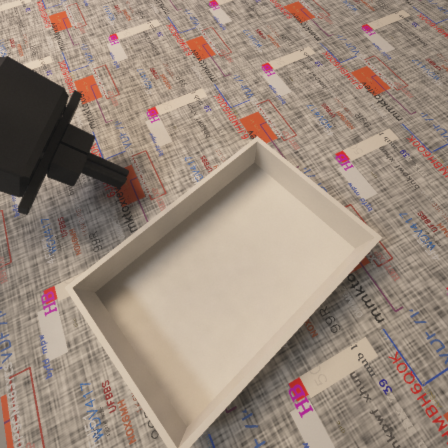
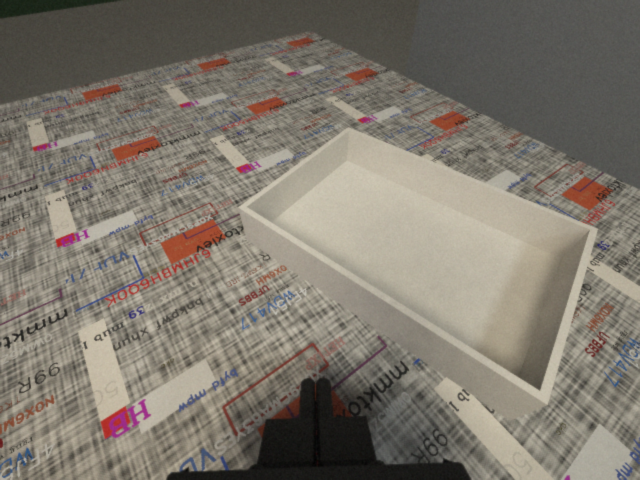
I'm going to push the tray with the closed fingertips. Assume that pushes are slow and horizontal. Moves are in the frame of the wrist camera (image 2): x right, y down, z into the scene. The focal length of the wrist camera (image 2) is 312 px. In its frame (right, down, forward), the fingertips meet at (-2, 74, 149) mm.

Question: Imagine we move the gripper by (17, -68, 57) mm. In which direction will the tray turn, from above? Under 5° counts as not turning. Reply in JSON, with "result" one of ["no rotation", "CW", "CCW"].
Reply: {"result": "CW"}
